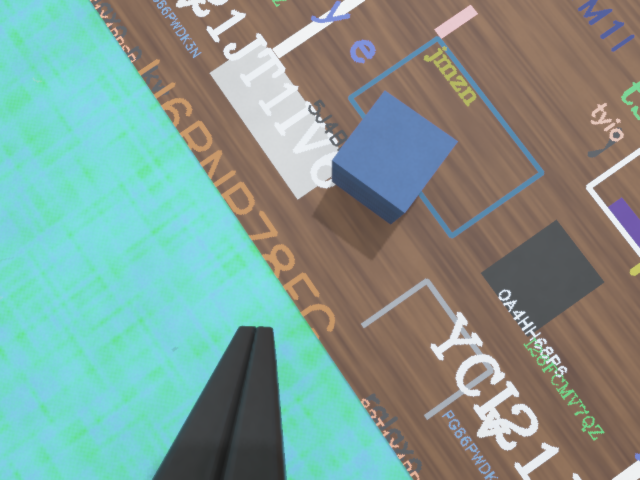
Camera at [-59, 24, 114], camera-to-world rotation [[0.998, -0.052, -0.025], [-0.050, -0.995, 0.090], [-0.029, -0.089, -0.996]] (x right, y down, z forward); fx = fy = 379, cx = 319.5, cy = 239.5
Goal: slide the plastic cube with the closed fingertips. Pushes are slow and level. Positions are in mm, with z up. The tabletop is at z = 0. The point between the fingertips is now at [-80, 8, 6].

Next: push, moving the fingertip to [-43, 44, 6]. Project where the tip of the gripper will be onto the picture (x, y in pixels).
[383, 202]

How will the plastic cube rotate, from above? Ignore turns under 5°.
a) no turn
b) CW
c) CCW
c

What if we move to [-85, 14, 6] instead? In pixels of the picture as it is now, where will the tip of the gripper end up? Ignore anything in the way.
[240, 314]

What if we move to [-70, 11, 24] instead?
[286, 331]
